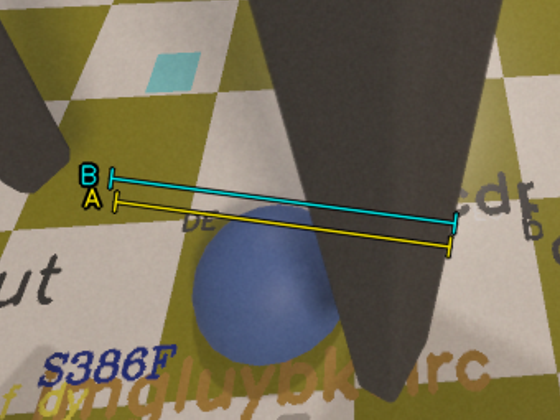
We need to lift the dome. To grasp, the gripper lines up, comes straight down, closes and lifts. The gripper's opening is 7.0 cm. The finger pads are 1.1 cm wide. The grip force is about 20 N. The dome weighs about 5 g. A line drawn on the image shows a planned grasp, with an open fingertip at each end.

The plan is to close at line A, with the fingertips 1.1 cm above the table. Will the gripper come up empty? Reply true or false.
true
